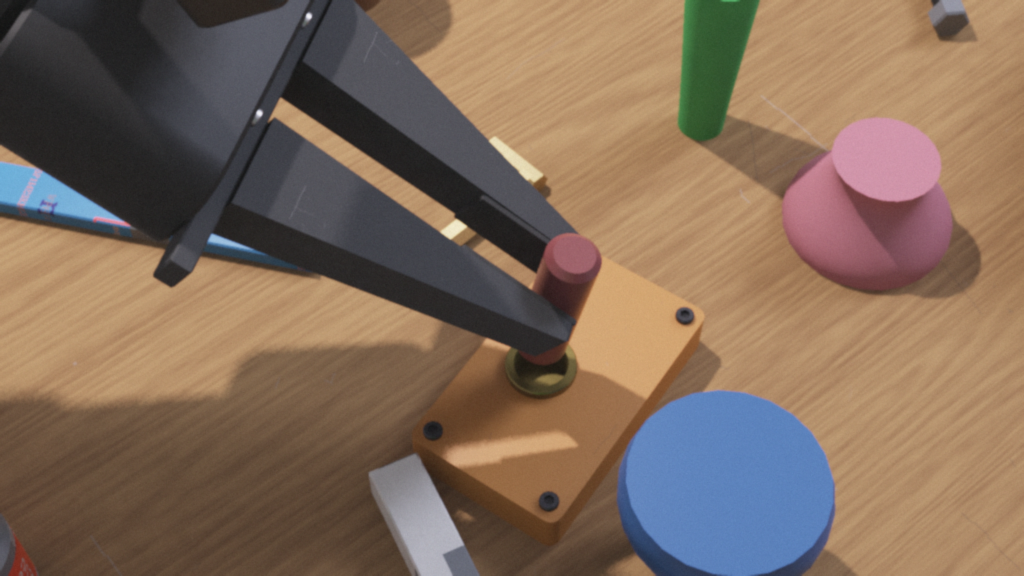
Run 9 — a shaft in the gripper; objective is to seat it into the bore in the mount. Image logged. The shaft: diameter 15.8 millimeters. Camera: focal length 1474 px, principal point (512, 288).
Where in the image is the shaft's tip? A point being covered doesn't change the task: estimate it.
(539, 344)

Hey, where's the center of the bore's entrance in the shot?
(541, 362)

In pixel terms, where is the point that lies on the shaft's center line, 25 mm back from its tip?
(555, 303)

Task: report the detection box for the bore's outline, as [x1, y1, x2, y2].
[513, 339, 568, 386]

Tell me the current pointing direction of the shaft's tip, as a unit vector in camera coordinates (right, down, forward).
[-0.16, 0.49, 0.85]

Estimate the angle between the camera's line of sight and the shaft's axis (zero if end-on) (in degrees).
30

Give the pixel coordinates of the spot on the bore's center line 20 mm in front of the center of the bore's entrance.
(542, 326)

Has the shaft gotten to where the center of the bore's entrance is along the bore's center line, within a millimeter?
no

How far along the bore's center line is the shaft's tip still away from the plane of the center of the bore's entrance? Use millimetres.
10 mm

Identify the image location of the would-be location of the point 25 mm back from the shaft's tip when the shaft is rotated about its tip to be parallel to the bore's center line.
(541, 296)

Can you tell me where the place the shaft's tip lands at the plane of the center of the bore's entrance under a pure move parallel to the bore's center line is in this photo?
(539, 361)

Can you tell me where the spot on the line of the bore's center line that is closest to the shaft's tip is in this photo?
(542, 345)

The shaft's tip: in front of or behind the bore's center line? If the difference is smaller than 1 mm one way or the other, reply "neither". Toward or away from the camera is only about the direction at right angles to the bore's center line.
neither

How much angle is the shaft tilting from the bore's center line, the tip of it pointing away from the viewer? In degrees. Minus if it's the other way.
4

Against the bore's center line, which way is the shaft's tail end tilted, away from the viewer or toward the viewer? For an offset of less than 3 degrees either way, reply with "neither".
toward

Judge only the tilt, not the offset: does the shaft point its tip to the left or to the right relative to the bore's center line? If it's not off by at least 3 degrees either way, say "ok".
left

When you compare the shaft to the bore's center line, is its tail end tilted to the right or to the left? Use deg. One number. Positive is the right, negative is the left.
9

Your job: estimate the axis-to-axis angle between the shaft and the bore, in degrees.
10
